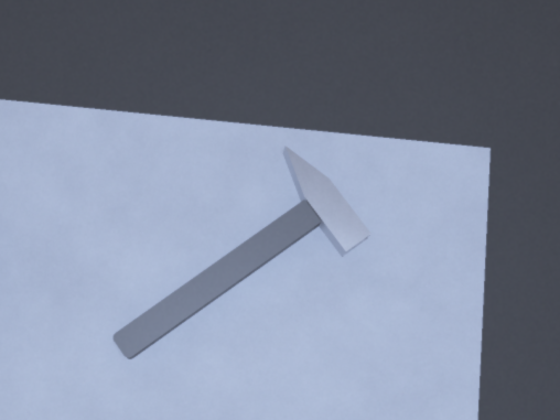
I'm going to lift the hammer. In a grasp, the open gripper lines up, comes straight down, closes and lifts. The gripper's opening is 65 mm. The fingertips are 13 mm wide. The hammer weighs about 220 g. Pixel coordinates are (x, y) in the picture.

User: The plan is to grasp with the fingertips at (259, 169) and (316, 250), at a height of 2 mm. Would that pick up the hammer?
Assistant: Yes.
